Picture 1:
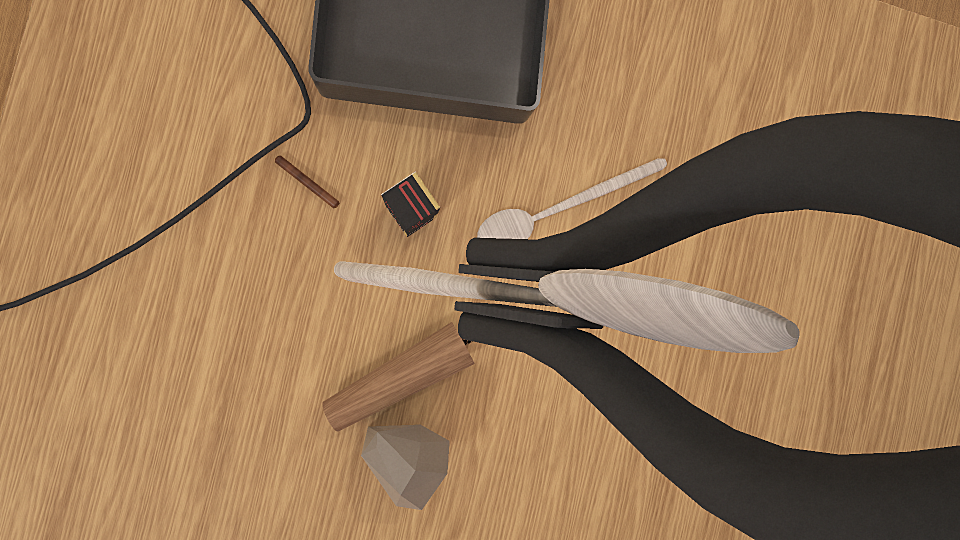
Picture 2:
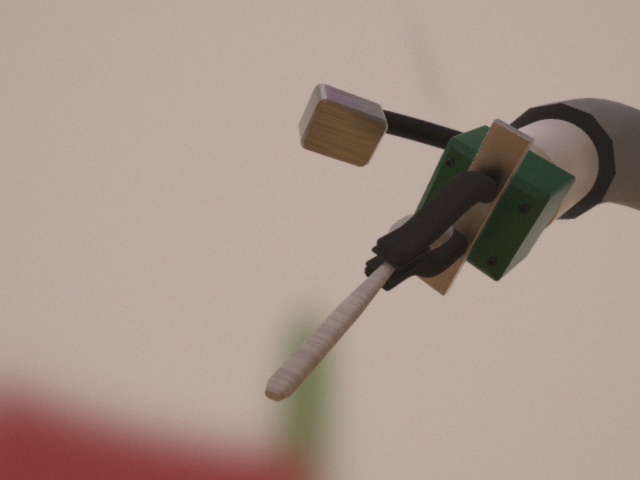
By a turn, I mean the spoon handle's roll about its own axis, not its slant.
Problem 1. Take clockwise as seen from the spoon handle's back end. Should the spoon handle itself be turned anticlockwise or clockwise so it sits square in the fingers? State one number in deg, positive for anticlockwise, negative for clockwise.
18
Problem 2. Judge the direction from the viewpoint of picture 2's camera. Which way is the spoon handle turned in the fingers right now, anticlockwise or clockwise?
Anticlockwise
